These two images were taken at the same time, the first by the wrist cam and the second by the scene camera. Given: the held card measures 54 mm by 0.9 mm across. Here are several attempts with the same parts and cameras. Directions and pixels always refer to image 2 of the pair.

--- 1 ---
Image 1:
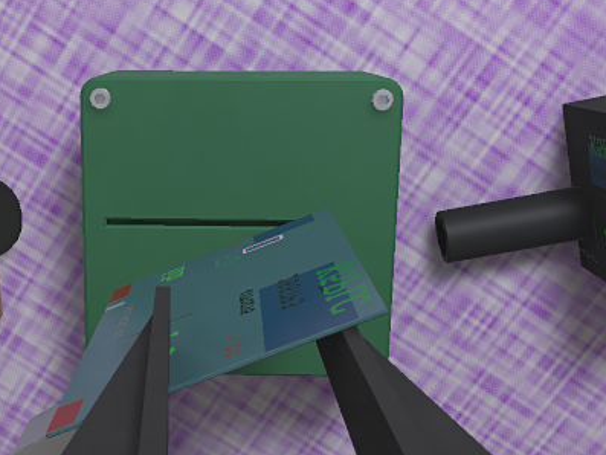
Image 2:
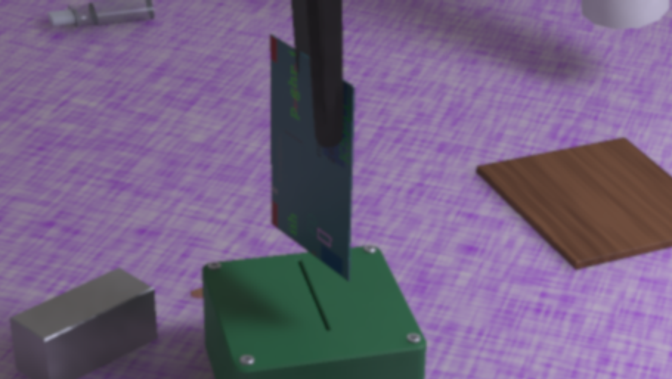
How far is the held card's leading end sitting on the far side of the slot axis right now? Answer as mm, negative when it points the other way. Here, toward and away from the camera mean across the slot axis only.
-2.8
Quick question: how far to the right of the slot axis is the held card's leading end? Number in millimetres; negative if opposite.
-1.4
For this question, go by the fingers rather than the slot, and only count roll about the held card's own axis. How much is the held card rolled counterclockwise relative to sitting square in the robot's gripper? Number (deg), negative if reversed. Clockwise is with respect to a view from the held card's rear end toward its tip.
22.4
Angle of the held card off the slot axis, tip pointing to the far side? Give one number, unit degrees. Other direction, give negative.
-0.5

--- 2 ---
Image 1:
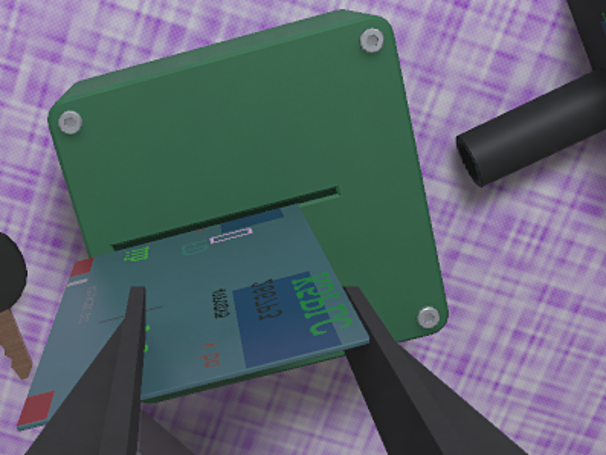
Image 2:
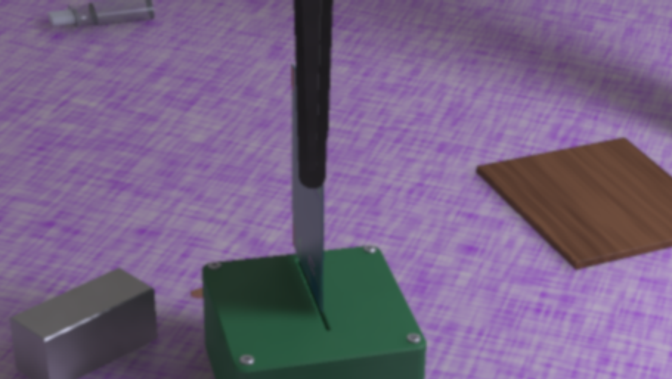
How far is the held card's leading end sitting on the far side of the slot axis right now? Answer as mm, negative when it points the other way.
9.3
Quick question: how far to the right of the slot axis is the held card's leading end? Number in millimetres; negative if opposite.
-2.3
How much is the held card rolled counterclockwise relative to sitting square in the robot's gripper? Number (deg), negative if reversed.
15.3
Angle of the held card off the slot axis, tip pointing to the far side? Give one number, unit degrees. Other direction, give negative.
0.0

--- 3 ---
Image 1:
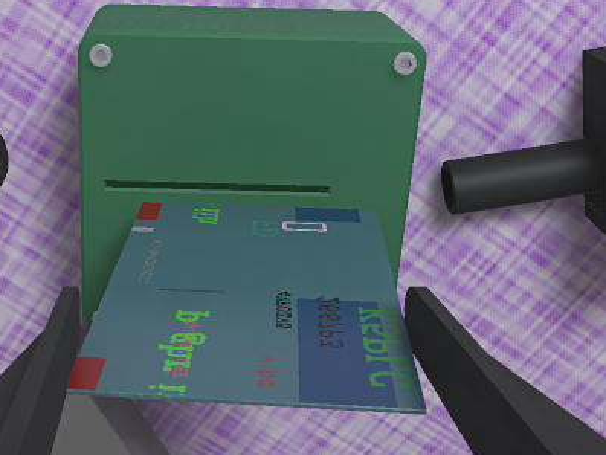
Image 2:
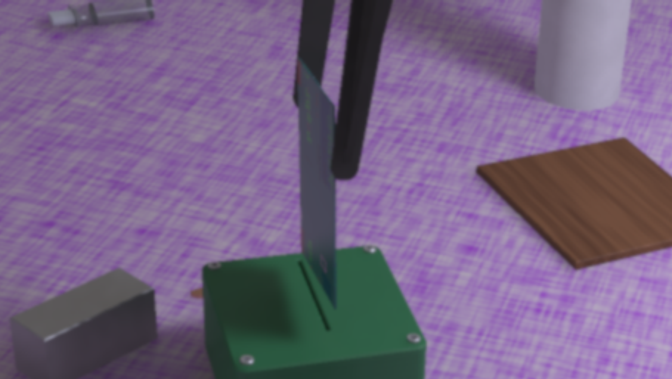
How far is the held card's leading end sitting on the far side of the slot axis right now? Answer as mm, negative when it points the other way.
-8.8
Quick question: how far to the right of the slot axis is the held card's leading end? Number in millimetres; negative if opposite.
2.2
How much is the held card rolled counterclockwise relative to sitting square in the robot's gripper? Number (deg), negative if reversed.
0.0
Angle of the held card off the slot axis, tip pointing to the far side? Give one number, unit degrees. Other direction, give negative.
-5.8

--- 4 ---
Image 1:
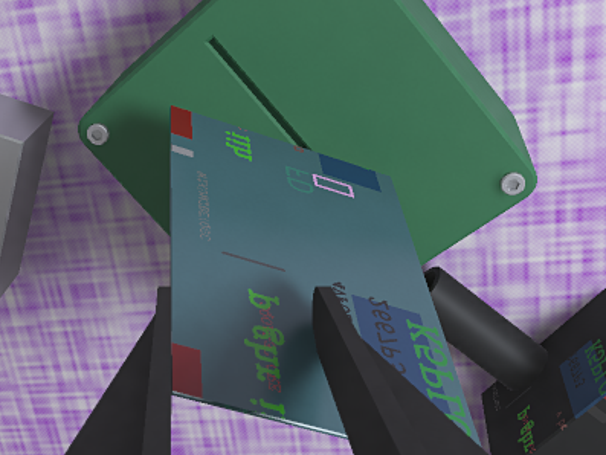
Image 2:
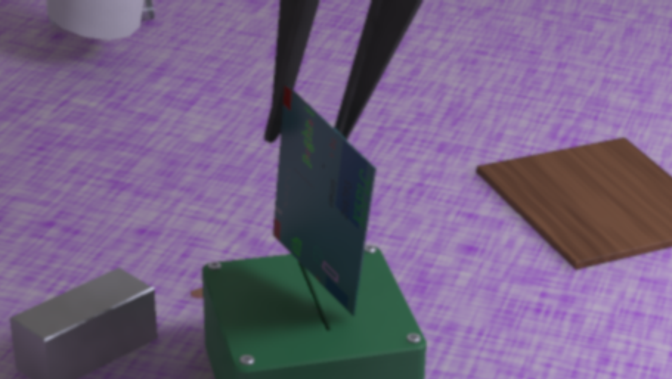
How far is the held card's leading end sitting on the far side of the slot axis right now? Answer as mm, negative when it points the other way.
0.0
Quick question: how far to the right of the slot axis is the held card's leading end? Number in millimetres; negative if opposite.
0.0
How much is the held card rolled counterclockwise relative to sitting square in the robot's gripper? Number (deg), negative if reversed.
-20.3
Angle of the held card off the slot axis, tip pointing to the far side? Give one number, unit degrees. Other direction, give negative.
15.7
